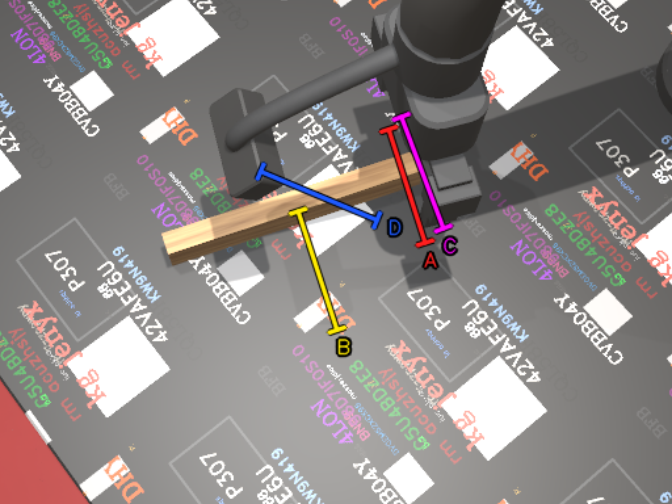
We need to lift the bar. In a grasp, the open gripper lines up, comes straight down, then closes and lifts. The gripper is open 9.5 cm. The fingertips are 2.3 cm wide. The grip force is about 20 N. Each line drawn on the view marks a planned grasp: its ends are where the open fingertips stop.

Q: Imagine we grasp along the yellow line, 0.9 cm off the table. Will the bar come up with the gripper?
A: No.
